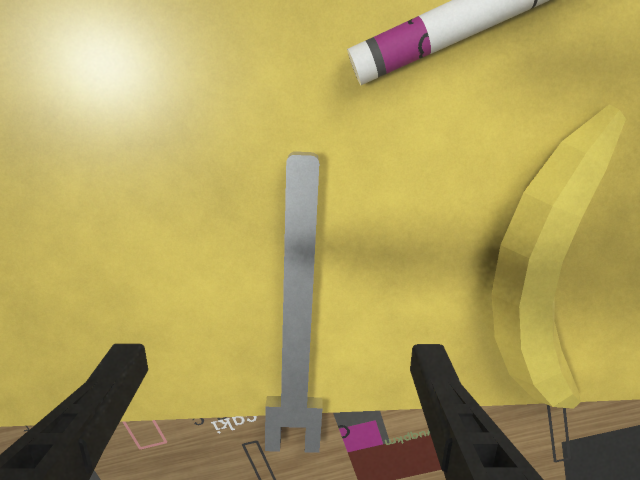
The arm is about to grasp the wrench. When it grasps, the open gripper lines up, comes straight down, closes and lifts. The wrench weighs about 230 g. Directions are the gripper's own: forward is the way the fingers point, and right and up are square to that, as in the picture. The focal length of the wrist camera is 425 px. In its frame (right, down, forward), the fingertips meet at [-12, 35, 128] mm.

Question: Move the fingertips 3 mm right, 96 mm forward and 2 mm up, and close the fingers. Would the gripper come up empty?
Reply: No

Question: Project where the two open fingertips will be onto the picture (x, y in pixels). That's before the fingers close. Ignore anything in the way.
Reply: [222, 235] and [378, 236]

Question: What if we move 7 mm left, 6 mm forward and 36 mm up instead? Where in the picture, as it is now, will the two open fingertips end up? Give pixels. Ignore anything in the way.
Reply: [111, 237] and [393, 239]

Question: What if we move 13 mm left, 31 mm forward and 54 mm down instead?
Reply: [161, 417] and [352, 417]

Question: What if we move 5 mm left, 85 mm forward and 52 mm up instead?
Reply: [189, 137] and [369, 138]

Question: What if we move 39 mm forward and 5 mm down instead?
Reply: [185, 305] and [388, 306]

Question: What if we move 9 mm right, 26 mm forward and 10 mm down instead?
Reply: [203, 334] and [419, 334]

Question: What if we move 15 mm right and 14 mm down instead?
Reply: [200, 393] and [453, 393]

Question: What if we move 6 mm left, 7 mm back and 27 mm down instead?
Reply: [133, 444] and [389, 444]
